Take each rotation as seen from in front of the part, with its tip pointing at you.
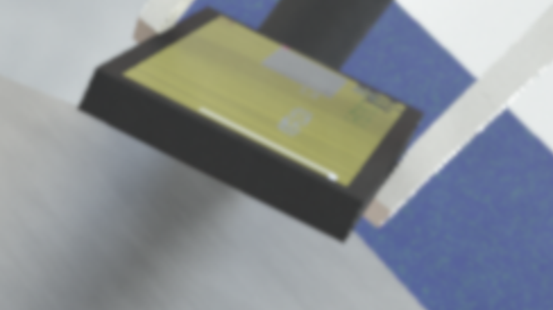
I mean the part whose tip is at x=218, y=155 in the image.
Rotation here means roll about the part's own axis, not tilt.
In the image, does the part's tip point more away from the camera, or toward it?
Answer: toward
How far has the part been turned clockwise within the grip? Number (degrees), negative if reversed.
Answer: -11
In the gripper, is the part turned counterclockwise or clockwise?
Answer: counterclockwise
